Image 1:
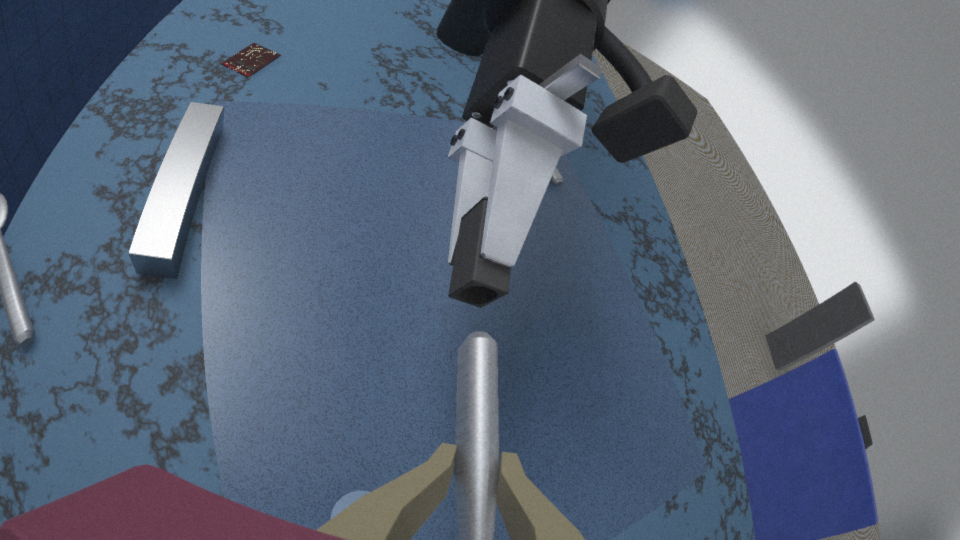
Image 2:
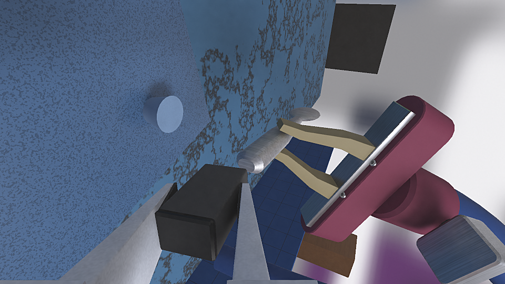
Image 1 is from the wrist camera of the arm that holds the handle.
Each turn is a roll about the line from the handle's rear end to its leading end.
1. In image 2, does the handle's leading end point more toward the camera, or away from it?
toward
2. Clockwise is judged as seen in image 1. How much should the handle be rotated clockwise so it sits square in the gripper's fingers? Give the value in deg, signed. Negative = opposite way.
-24
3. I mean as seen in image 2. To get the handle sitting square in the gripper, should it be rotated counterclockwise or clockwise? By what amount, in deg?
clockwise, 24°
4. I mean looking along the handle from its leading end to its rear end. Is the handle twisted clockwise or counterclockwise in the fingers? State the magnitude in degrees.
counterclockwise, 24°
